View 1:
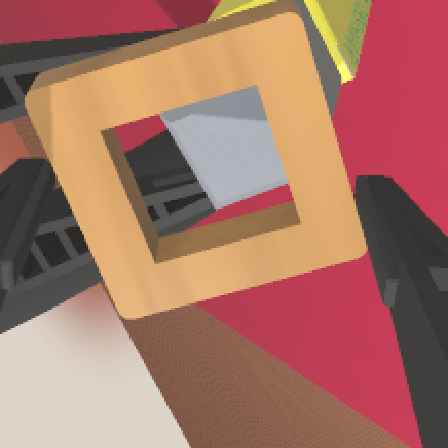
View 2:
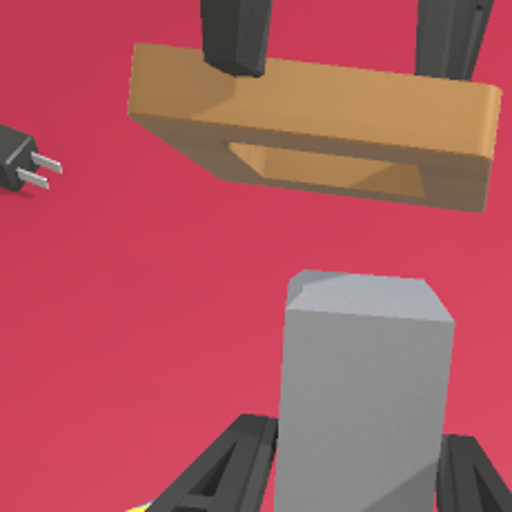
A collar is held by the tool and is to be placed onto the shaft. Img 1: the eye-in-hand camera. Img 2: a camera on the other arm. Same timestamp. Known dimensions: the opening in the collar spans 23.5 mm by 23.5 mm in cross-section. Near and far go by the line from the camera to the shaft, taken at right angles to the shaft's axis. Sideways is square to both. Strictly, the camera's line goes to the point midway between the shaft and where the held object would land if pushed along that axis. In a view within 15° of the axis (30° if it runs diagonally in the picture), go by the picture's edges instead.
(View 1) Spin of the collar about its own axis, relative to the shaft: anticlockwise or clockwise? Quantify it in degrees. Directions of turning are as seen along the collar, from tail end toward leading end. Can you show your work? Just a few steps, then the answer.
Across its leading end, its midline runs from (82, 191) to (331, 119)
Matched to the shaft, that would run from (93, 211) to (322, 98)
So it's rolled about 11° clockwise
So: clockwise, 11°
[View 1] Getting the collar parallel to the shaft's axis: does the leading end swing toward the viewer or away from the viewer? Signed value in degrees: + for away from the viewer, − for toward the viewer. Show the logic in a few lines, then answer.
Leading end at (204, 156)
10 mm back along its center line: (203, 185)
If it were straight, that would be at (188, 188)
The difference has a component of 7.6 px toward the viewer
At about 5.76 px/mm, that's 7.6 / 5.76 = 1.3 mm
Its tail end leans asin(1.3 / 10) = 7° that way, so its leading end points away from the viewer
So: -7
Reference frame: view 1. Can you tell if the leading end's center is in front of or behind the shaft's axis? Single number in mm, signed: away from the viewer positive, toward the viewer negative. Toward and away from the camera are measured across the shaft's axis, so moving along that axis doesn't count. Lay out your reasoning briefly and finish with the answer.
View 1: leading end at (204, 156), shaft at (236, 147)
View 2: leading end at (332, 172), shaft at (367, 284)
Let g be the gap along the axis, d the offset away from view 1's camera, and s the offset to the right in view 1
s ≈ -4.0 mm
In view 1 it looks 3.3 mm out along the axis: 0.5 g + 0.87 d + 0.02 s = 3.3
In view 2 it looks 14.0 mm out along the axis: 0.99 g - 0.12 d + 0.11 s = 14.0
Solving: g = 14.1 mm, d = -4.2 mm
So: -4.2
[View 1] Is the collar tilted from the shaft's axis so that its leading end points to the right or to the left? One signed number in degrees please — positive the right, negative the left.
-10
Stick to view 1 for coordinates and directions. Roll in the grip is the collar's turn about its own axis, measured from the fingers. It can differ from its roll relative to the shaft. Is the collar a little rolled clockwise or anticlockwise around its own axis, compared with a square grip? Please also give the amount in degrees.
anticlockwise, 21°
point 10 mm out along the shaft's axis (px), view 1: (223, 175)
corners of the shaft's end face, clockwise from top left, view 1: (170, 123), (256, 86), (302, 171), (217, 203)
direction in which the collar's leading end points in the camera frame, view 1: [-0.02, -0.43, 0.90]
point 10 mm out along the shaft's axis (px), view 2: (374, 209)
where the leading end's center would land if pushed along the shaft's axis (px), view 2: (324, 280)
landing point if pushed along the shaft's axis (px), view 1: (224, 117)
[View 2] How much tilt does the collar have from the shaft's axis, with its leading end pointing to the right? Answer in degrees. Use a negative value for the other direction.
-3
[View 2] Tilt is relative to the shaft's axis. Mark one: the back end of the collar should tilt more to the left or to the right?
left
